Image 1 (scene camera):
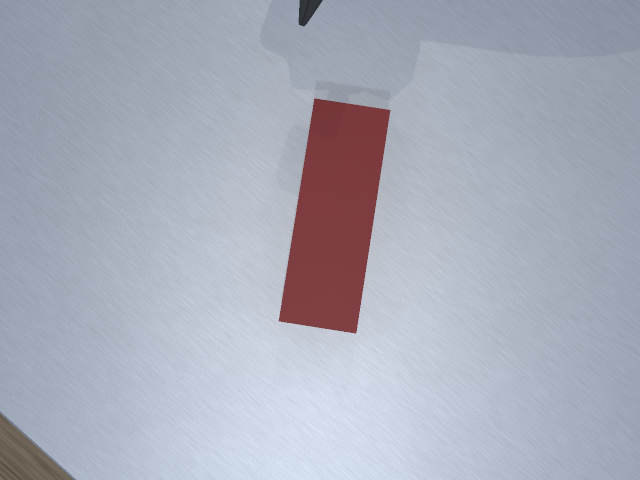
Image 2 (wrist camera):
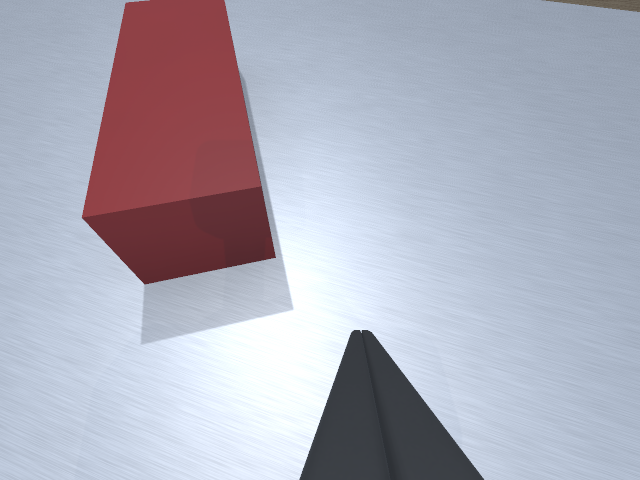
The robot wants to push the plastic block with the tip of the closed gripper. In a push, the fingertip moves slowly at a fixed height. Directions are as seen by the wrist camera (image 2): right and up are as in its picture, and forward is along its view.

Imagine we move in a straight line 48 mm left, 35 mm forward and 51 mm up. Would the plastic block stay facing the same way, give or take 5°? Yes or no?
Yes

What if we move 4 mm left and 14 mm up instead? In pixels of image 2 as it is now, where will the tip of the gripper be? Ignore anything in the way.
(343, 283)

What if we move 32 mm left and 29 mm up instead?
(236, 222)

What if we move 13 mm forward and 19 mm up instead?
(355, 259)

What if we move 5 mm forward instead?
(358, 332)

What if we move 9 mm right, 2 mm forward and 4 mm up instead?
(394, 320)

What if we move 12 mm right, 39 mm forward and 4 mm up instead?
(379, 294)
